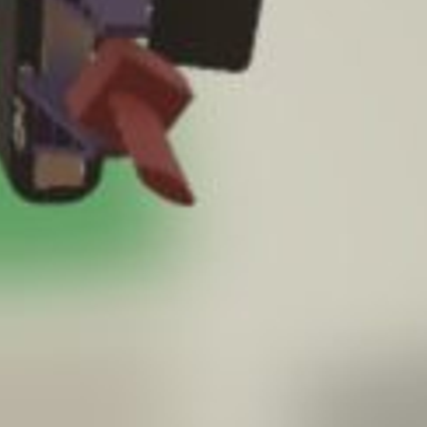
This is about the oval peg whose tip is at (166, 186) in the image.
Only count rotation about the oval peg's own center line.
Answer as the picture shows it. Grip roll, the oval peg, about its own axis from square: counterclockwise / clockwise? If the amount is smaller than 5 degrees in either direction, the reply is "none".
Clockwise

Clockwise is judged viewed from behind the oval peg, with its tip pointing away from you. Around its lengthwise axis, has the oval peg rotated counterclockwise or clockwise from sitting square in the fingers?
Counterclockwise

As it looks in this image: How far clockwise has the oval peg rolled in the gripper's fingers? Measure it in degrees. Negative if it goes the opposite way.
31

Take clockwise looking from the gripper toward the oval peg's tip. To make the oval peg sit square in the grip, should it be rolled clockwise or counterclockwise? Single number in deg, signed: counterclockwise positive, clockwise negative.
-31
